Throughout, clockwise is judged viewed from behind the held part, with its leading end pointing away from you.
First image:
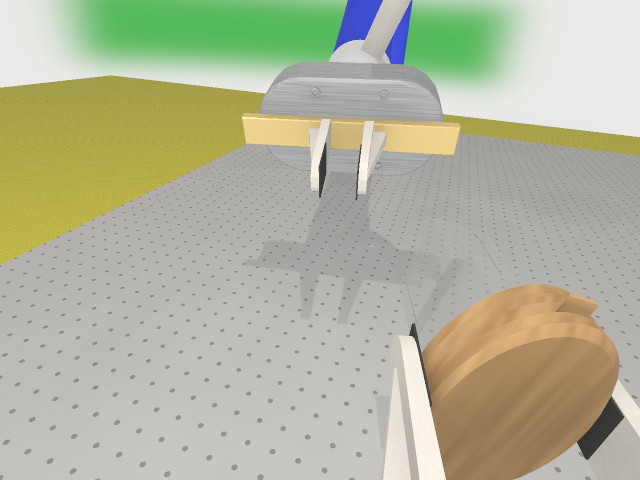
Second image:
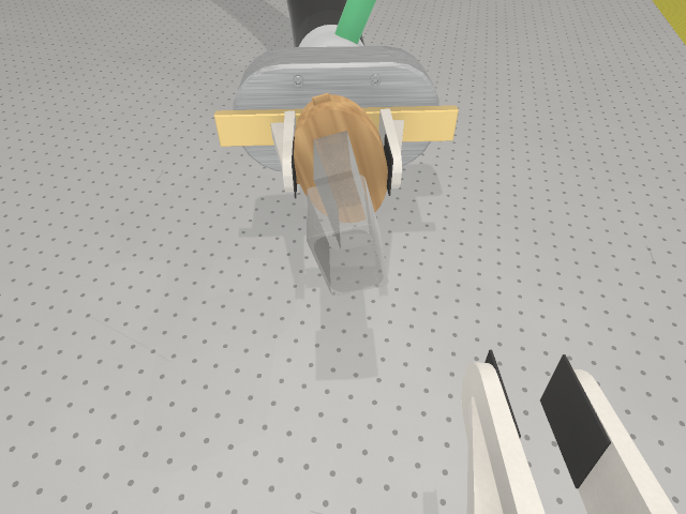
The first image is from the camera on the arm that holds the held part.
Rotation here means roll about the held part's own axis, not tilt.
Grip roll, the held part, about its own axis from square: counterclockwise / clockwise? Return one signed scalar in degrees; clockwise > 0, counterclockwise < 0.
15
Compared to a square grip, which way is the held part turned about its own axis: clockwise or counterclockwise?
clockwise
